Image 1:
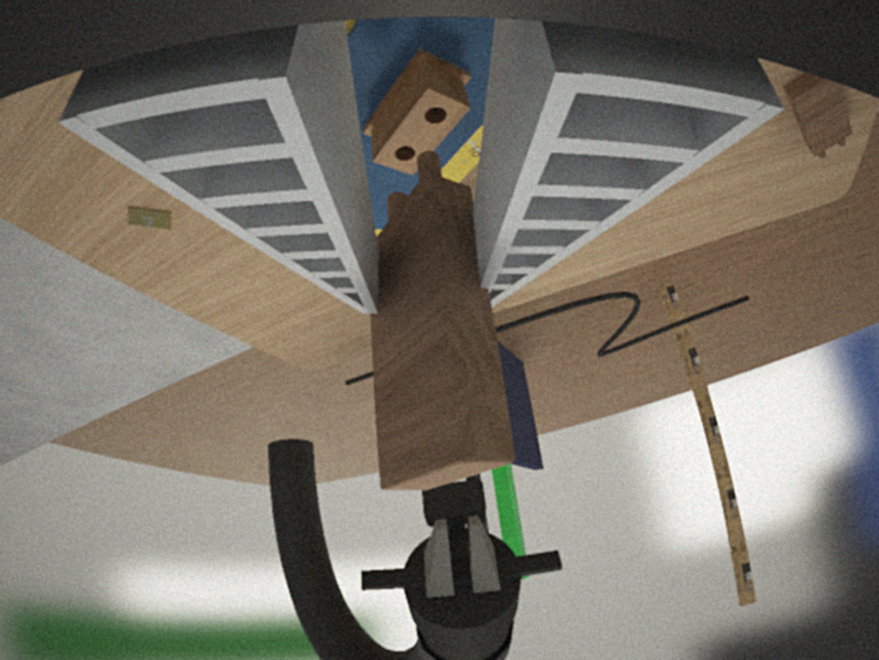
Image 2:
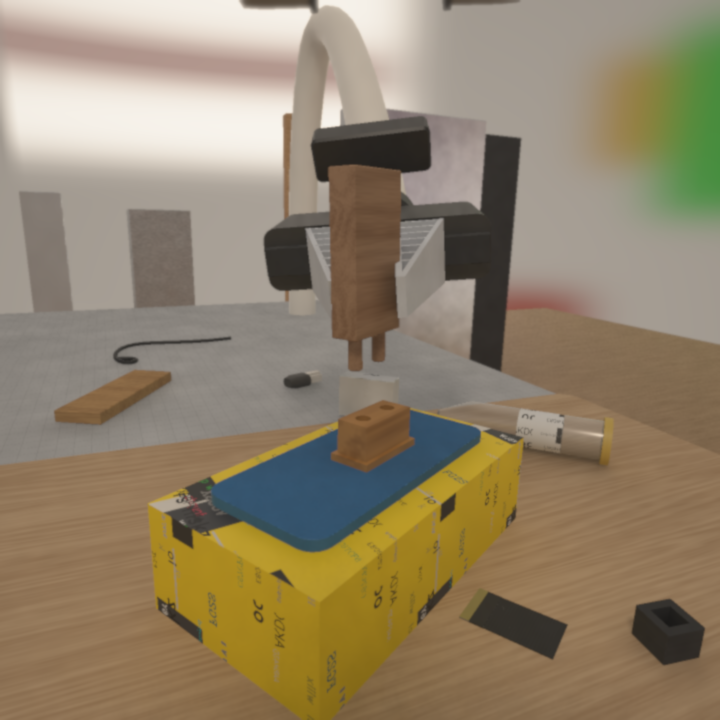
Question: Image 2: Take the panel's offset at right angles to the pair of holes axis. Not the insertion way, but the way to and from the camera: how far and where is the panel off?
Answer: 2.7 mm too far from the camera
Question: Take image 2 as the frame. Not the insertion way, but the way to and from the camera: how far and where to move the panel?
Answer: 2.7 mm closer to the camera
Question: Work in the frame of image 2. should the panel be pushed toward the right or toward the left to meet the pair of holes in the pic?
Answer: toward the right
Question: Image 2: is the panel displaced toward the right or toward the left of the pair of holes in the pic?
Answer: toward the left
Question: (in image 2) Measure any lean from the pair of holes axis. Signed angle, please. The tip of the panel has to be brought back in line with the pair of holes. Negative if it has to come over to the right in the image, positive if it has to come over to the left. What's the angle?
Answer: 2°
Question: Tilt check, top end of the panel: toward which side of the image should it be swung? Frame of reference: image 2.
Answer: Right
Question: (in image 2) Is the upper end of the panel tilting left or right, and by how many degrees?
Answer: Left, 2 degrees
